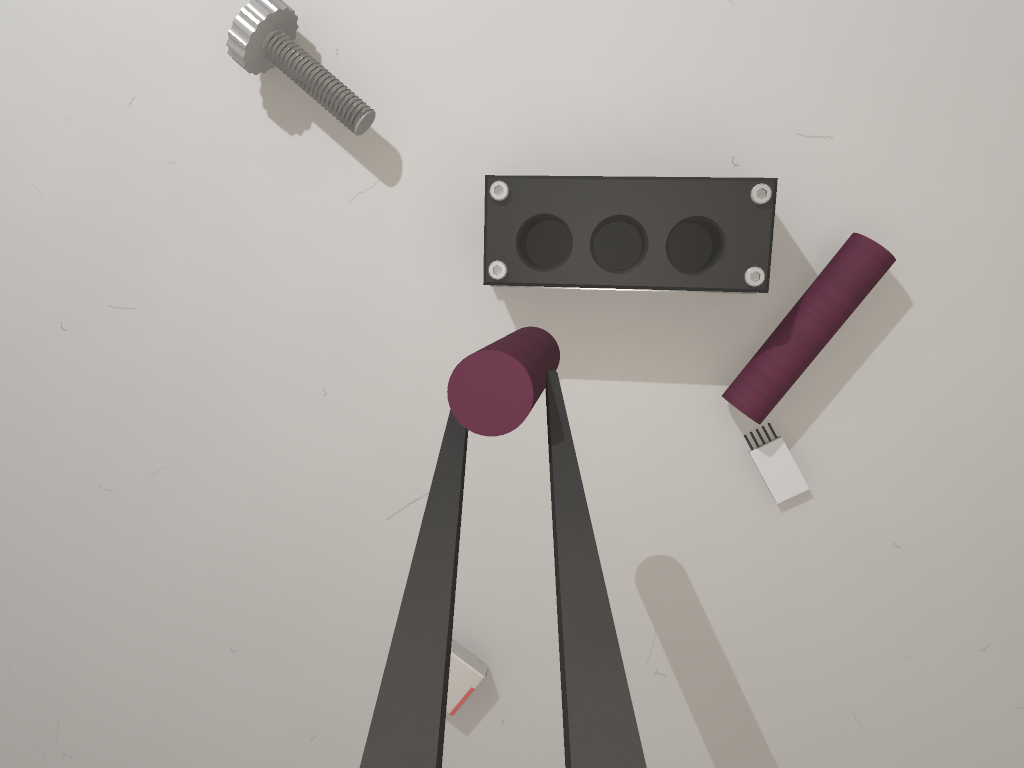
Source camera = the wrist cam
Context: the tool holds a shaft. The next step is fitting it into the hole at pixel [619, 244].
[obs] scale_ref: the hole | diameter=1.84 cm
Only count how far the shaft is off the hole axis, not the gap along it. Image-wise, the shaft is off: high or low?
Low
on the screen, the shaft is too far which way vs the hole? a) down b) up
a
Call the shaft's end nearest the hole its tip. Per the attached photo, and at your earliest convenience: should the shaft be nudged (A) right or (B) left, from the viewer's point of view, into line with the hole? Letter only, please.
A
